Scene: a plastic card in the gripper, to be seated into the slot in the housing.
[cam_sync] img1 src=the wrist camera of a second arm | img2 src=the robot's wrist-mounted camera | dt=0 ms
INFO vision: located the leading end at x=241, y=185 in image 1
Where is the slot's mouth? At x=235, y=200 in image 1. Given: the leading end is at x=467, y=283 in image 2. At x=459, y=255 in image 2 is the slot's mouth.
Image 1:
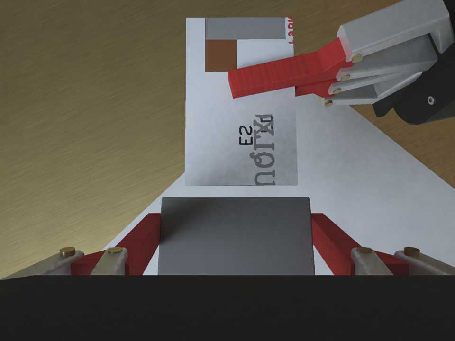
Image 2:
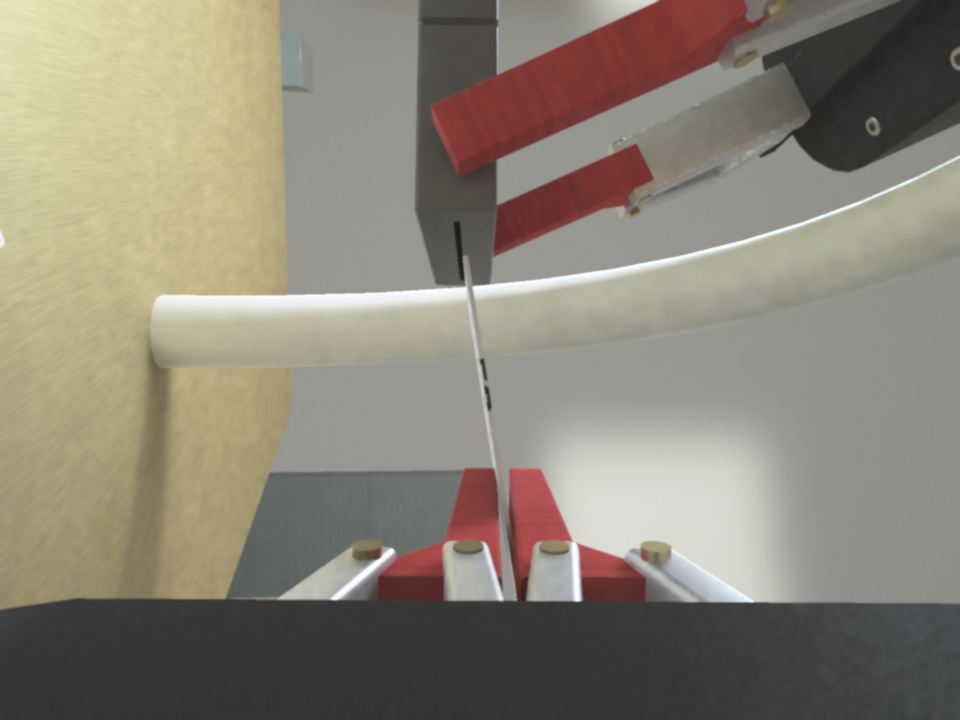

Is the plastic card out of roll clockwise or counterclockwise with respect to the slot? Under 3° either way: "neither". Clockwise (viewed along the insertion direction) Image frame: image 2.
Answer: neither
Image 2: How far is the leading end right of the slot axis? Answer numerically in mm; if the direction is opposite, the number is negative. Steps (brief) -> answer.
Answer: Leading end at x=467, y=283, slot at x=459, y=255
Gap along the axis ≈ 6.9 mm
Pushed straight in, it lands at x=467, y=252
Its miss has a component of 7.9 px right
Scale that way ≈ 4.43 px/mm
Offset = 7.9 / 4.43 = 1.8 mm
Answer: +1.8
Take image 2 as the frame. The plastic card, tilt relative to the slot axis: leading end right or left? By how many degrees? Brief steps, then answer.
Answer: Leading end at x=467, y=283
50 mm back along its center line: x=502, y=507
If it were straight, that would be at x=465, y=510
The difference has a component of 37.5 px right
At about 4.62 px/mm, that's 37.5 / 4.62 = 8.1 mm
Its tail end leans asin(8.1 / 50) = 9° that way, so its leading end points left
Answer: left, 9°
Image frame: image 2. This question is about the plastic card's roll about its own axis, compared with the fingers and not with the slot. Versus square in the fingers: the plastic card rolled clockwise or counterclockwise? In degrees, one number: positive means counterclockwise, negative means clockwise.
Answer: -1
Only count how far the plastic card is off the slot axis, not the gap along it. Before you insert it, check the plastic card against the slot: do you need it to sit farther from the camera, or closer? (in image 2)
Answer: Farther
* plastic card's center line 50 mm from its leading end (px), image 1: x=240, y=85
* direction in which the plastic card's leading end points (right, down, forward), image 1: [0.01, 0.99, -0.13]
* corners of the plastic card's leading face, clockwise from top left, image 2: x=463, y=256, x=467, y=255, x=470, y=302, x=467, y=302
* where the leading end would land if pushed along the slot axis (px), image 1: x=241, y=199
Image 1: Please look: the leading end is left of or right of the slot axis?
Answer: right
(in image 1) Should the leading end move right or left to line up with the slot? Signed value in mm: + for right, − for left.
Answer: -2.9
